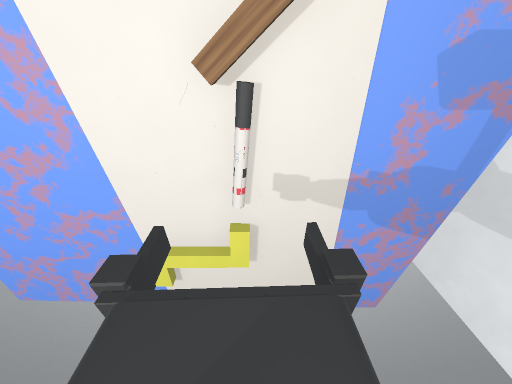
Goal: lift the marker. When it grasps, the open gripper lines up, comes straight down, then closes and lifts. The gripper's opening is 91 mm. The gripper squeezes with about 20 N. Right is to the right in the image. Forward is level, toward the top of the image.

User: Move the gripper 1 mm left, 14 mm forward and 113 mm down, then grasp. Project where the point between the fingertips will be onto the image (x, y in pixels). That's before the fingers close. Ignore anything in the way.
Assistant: (240, 152)

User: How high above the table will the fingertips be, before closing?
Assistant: 6 mm

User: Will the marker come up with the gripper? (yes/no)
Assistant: yes
